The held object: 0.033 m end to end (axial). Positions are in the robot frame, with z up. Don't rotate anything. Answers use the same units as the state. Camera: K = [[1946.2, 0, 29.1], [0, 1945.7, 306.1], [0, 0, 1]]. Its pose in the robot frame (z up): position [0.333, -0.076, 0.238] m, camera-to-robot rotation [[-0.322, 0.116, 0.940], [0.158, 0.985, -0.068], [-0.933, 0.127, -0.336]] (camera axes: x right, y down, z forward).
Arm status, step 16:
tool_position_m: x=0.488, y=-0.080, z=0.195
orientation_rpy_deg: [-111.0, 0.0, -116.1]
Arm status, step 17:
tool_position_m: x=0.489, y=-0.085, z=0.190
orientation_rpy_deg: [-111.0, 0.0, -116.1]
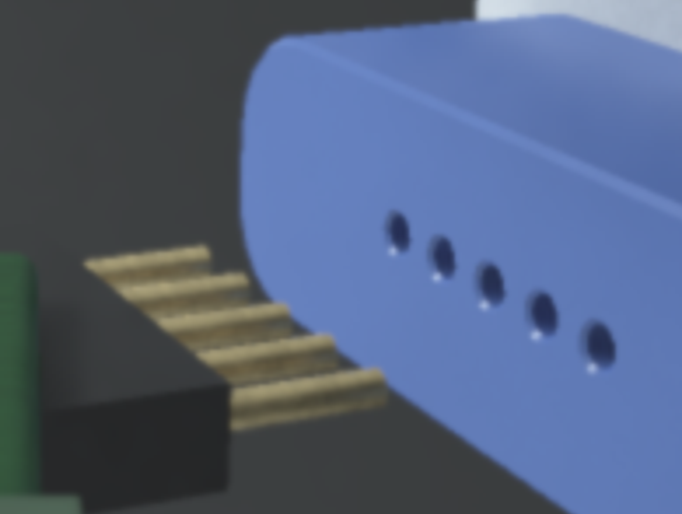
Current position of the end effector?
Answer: x=0.489, y=-0.085, z=0.190
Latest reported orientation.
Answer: [-111.0, 0.0, -116.1]
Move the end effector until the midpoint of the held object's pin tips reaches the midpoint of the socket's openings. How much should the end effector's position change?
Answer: x=0.000, y=0.000, z=-0.021
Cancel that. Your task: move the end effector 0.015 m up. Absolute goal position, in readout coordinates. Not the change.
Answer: x=0.489, y=-0.085, z=0.205
